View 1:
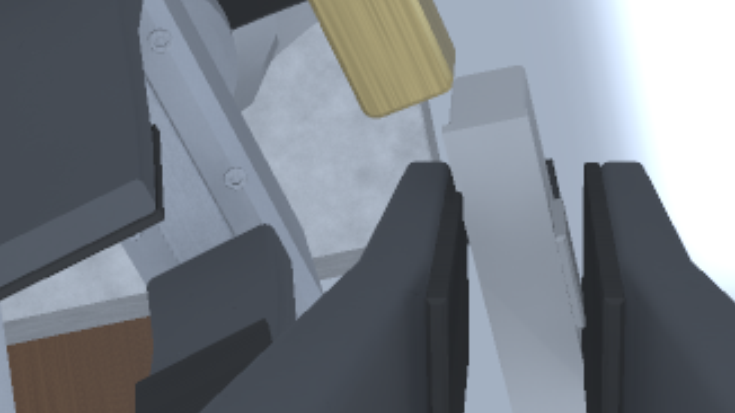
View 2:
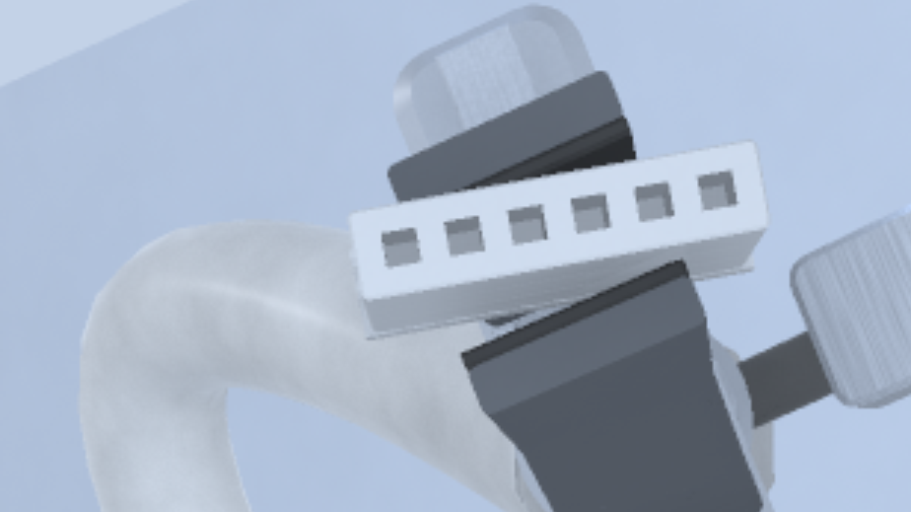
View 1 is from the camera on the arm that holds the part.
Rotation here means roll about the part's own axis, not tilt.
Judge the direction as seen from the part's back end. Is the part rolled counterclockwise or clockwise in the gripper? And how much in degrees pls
Counterclockwise, 12°
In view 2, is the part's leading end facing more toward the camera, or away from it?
Toward
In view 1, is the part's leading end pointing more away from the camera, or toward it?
Away
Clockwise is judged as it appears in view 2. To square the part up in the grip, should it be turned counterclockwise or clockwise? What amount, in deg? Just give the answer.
Counterclockwise, 12°
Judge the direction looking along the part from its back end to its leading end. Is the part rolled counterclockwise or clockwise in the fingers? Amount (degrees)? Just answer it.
Counterclockwise, 12°
